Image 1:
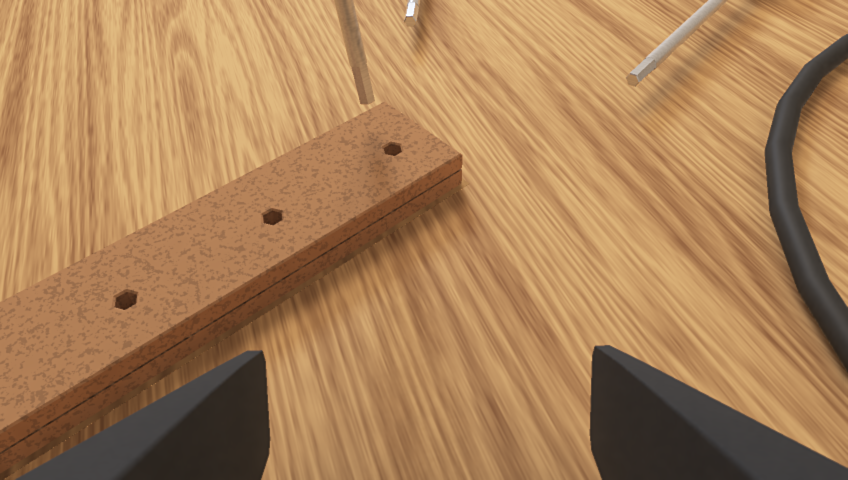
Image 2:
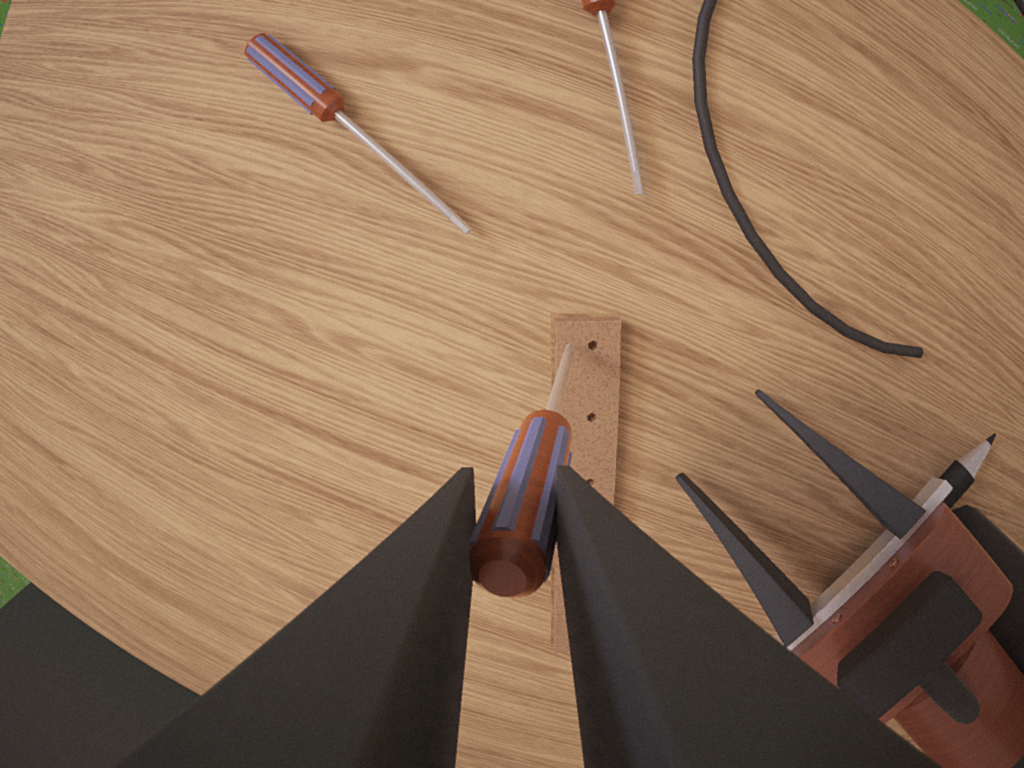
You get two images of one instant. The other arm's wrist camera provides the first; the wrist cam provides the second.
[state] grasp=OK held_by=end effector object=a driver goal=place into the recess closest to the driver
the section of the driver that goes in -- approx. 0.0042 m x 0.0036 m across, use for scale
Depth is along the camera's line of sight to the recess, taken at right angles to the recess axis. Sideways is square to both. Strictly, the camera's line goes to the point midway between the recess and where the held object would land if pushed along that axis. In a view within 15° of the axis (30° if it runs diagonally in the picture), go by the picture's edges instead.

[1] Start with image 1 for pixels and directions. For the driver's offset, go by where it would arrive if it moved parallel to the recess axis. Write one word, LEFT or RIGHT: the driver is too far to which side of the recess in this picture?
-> LEFT
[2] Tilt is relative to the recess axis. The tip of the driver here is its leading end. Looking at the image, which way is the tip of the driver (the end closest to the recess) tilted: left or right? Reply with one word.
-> right
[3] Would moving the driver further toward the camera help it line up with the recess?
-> Yes
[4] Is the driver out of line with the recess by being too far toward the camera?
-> No
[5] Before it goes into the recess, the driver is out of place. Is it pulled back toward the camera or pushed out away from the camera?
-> Pushed out
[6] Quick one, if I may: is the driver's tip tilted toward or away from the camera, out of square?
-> Toward
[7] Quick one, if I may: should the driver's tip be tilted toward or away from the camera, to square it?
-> Away
